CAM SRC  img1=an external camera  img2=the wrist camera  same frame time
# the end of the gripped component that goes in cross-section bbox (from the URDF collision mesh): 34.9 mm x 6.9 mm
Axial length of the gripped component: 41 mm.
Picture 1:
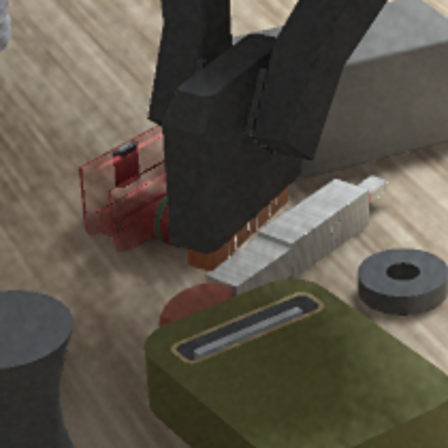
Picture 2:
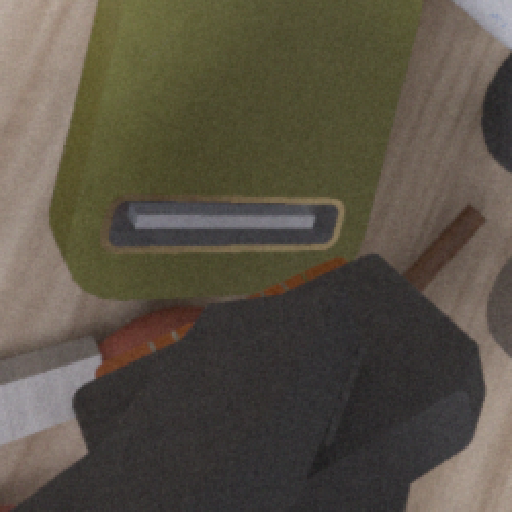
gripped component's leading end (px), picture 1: (239, 231)
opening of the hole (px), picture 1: (248, 327)
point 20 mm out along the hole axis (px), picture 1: (244, 249)
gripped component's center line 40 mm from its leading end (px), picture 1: (231, 68)
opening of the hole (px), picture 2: (232, 223)
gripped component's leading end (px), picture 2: (233, 325)
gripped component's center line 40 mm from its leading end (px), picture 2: (344, 483)
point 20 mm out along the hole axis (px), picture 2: (275, 274)
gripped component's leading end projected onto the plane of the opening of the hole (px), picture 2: (195, 270)
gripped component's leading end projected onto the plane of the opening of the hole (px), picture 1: (243, 306)
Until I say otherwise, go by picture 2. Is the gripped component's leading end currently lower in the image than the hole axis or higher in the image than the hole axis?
lower
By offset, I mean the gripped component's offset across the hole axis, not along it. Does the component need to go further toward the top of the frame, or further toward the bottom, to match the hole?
Further toward the top
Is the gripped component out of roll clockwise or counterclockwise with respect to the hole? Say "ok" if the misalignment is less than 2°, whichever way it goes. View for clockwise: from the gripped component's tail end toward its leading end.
counterclockwise
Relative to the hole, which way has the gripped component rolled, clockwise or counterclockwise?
counterclockwise
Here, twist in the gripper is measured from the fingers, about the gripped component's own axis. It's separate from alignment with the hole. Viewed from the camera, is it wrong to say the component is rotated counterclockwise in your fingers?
Yes
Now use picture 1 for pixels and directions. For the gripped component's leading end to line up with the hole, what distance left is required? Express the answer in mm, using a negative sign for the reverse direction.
-1
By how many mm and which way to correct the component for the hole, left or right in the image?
1 mm right
